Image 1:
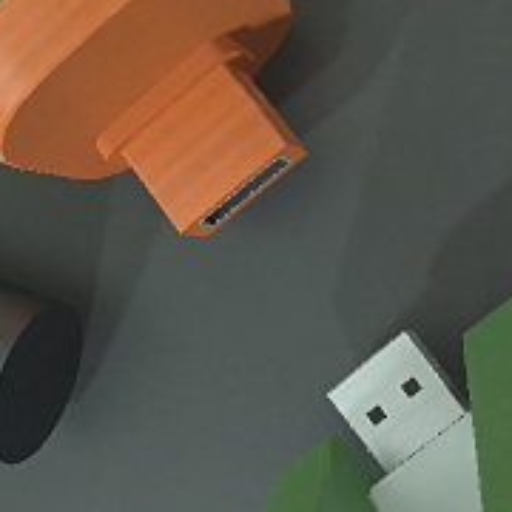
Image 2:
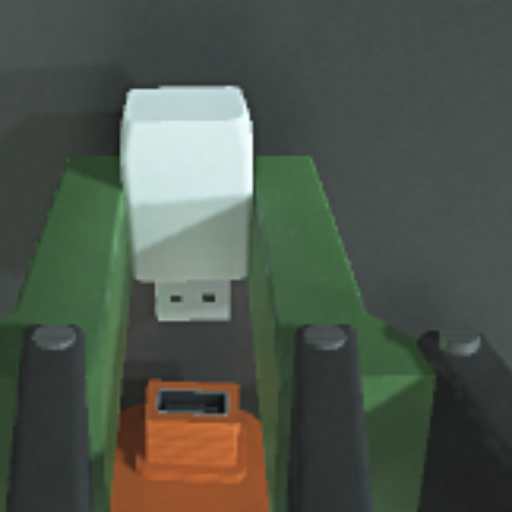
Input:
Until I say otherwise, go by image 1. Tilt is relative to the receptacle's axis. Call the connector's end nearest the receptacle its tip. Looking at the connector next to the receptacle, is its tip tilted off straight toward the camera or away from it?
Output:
Its tip is tilted off away from the camera.

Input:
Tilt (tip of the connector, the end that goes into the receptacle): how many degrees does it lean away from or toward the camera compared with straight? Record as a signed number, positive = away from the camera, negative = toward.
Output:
4°

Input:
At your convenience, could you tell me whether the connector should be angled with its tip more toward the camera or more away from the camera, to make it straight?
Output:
Toward

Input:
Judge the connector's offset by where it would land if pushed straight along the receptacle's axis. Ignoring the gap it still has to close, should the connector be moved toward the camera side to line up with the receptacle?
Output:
No

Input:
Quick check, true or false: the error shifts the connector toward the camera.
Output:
True
